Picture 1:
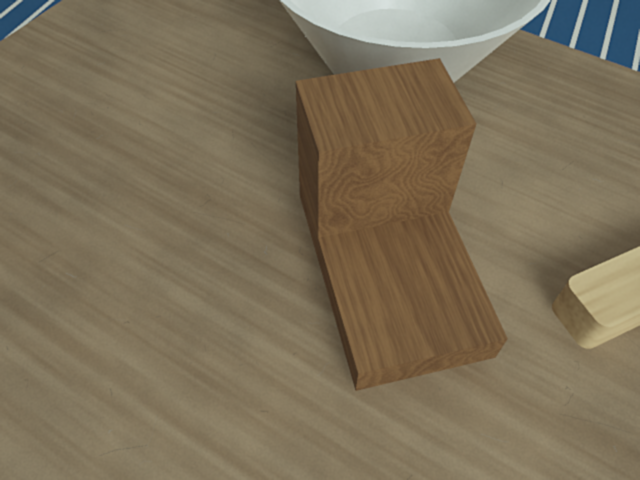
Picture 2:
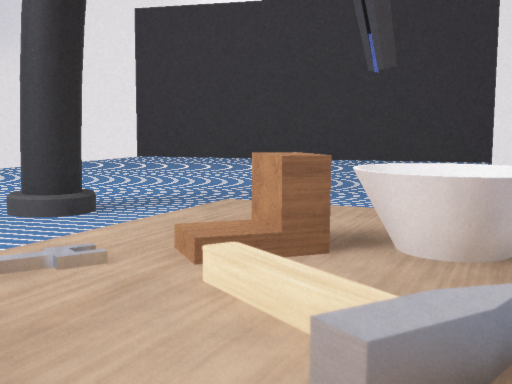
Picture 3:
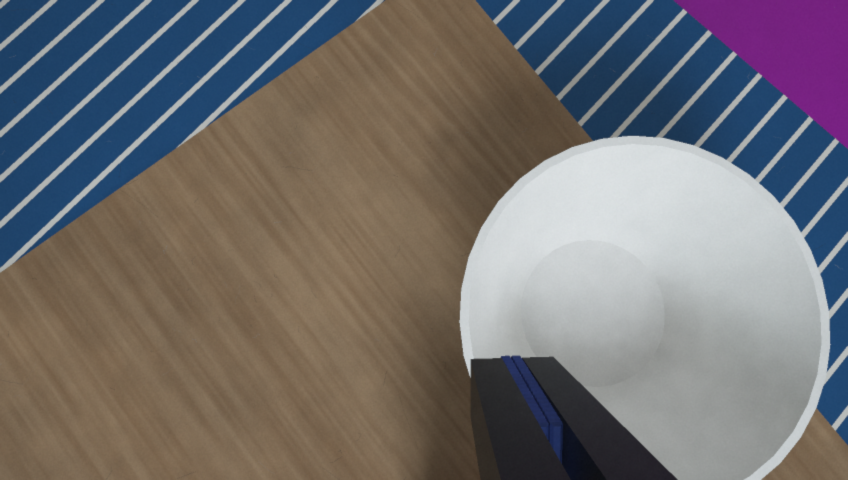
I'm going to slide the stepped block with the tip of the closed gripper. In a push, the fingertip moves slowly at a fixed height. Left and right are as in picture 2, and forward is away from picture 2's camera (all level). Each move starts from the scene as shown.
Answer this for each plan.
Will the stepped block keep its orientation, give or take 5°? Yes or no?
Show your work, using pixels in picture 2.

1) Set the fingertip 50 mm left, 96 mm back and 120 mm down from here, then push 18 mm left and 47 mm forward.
Center of mass: (271, 212)
Path: (335, 239) to (302, 227)
Looking along the push, its line passes 25 mm right of the center of mass.
Pushing on the right turns it counterclockwise.
Answer: No

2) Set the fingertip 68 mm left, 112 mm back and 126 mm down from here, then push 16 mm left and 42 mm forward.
Center of mass: (271, 212)
Path: (309, 254) to (281, 241)
Looking along the push, its line passes 2 mm right of the center of mass.
That leaves almost no lever to turn it.
Answer: Yes

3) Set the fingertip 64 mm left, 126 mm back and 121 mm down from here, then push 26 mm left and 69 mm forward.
Center of mass: (271, 212)
Path: (317, 250) to (271, 230)
The line of the push goes through the center of mass.
That leaves almost no lever to turn it.
Answer: Yes

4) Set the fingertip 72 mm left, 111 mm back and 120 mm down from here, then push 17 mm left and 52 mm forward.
Center of mass: (271, 212)
Path: (302, 244) to (272, 230)
Looking along the push, its line passes 1 mm right of the center of mass.
That leaves almost no lever to turn it.
Answer: Yes

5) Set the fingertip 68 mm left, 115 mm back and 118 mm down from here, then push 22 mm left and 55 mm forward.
Center of mass: (271, 212)
Path: (309, 241) to (272, 226)
The line of the push goes through the center of mass.
That leaves almost no lever to turn it.
Answer: Yes

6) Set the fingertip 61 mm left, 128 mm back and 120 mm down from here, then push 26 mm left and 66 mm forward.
Center of mass: (271, 212)
Path: (323, 249) to (275, 230)
Looking along the push, its line passes 1 mm right of the center of mass.
That leaves almost no lever to turn it.
Answer: Yes
